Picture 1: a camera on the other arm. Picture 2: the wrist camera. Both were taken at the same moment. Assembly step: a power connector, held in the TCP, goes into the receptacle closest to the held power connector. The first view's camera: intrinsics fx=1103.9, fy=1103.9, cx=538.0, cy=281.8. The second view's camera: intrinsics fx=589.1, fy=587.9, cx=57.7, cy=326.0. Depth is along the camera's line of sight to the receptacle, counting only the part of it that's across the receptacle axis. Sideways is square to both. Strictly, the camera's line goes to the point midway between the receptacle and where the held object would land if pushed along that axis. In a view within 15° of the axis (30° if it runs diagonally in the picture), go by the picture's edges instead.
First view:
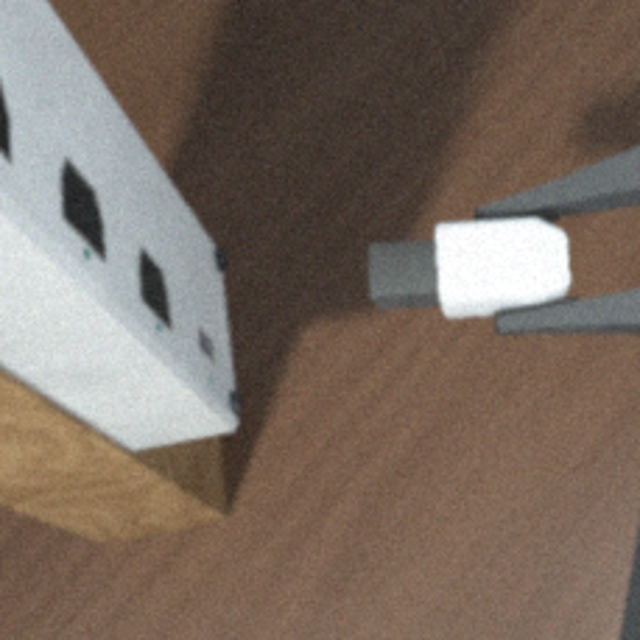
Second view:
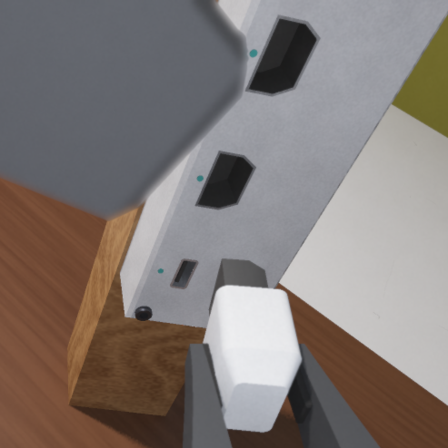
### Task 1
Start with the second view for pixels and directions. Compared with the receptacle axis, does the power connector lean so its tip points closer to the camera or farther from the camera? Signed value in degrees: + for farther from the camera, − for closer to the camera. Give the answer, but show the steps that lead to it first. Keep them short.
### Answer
Tip at (236, 285)
30 mm back along its center line: (248, 372)
If it were straight, that would be at (264, 374)
The difference has a component of 5.2 px closer to the camera
At about 2.66 px/mm, that's 5.2 / 2.66 = 2.0 mm
Its rear end leans asin(2.0 / 30) = 4° that way, so its tip points farther from the camera
Answer: 4

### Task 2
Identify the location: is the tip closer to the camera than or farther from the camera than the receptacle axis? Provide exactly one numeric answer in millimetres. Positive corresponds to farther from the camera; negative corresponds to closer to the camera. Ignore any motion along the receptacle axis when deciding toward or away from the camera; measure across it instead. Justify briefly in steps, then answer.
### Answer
The second view: tip at (236, 285), receptacle at (226, 182)
The first view: tip at (373, 276), receptacle at (154, 287)
Let g be the gap along the axis, d the offset away from the second view's camera, and s the offset to the right in the second view
s ≈ -6.4 mm
In the second view it looks 26.0 mm out along the axis: 0.59 g + 0.81 d + 0.02 s = 26.0
In the first view it looks 42.9 mm out along the axis: 0.97 g + 0.24 d - 0.06 s = 42.9
Solving: g = 43.7 mm, d = 0.4 mm
Answer: 0.4

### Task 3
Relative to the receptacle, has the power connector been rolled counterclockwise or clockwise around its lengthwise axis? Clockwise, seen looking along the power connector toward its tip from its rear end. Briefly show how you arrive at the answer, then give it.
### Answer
Across its tip, its midline runs from (214, 284) to (258, 287)
Matched to the receptacle, that would run from (216, 281) to (257, 290)
So it's rolled about 11° counterclockwise
Answer: Counterclockwise

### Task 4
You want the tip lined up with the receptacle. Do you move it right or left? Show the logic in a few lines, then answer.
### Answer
Tip at (236, 285), receptacle at (226, 182)
Gap along the axis ≈ 43.8 mm
Pushed straight in, it lands at (207, 192)
Its miss has a component of 21.6 px left
Scale that way ≈ 3.37 px/mm
Offset = 21.6 / 3.37 = 6.4 mm
Answer: Right

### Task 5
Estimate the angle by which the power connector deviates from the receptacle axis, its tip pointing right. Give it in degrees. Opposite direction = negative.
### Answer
6
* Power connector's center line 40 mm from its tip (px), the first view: (563, 264)
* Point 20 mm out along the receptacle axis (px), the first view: (252, 269)
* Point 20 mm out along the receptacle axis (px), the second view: (240, 221)
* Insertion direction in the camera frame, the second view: [0.00, -0.72, 0.69]
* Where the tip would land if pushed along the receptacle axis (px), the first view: (163, 316)

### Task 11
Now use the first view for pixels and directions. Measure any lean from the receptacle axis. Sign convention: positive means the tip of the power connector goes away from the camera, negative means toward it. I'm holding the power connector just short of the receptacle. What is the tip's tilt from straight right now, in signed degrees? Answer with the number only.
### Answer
2

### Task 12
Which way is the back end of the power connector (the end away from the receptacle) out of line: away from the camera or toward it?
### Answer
Toward it
